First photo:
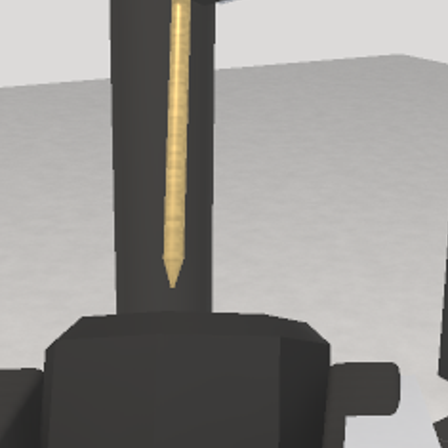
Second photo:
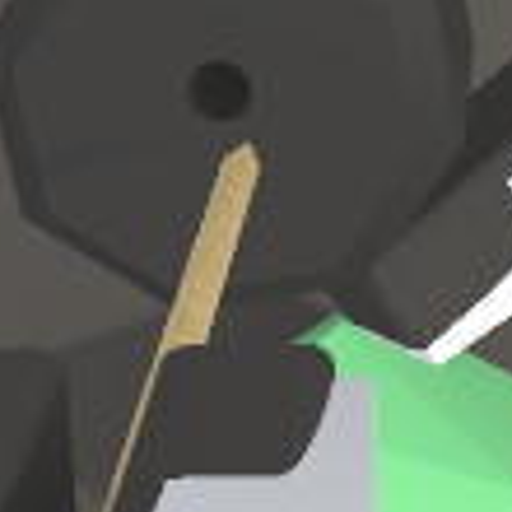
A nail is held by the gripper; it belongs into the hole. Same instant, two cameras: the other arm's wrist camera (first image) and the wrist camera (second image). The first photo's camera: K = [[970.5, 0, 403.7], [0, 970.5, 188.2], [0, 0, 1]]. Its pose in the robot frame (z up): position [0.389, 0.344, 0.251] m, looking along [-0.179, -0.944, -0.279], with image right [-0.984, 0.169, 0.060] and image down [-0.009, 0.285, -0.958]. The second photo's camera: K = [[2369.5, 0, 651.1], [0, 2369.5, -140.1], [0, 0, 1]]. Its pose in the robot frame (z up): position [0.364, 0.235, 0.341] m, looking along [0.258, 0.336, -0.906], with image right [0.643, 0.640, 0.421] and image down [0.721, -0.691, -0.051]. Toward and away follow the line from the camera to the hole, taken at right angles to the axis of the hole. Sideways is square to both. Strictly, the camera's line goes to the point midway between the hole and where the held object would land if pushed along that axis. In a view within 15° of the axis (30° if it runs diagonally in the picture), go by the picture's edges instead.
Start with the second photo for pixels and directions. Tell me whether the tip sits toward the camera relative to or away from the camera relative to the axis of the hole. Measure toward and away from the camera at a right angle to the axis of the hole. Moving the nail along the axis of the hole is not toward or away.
away
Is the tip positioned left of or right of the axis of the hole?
right
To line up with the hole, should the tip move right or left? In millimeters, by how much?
2 mm left
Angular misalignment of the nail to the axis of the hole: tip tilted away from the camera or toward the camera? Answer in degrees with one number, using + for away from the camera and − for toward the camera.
-1.1
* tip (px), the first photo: (172, 287)
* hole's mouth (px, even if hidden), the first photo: (198, 323)
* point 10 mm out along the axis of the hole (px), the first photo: (201, 223)
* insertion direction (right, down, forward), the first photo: [0.02, 0.97, -0.24]
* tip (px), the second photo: (247, 144)
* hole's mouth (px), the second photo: (219, 91)
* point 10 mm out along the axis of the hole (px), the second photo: (192, 166)
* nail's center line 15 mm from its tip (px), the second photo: (205, 275)
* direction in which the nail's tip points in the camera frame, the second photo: [-0.02, -0.31, 0.95]
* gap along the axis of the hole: 3 mm
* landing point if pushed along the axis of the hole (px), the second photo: (256, 119)
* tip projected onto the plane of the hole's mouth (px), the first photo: (171, 323)
